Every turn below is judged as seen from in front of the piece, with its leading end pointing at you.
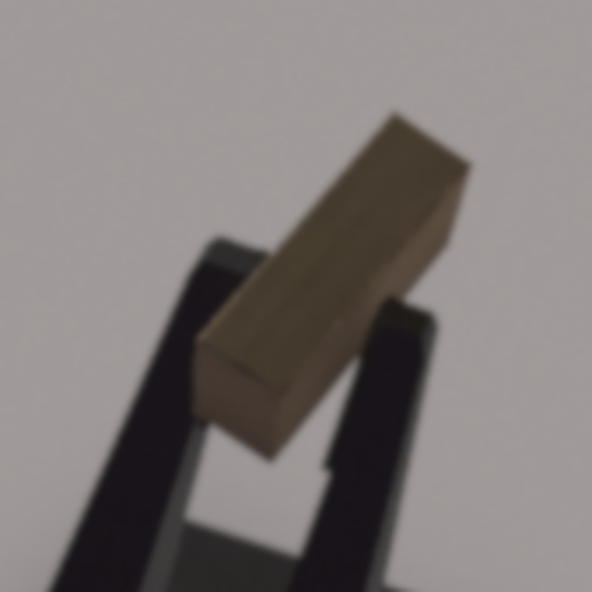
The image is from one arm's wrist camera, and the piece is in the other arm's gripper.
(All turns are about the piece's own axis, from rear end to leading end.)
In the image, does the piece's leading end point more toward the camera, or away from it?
toward
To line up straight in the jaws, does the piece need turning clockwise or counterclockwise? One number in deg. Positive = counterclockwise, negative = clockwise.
+15
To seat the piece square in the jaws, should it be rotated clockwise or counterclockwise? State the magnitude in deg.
counterclockwise, 15°
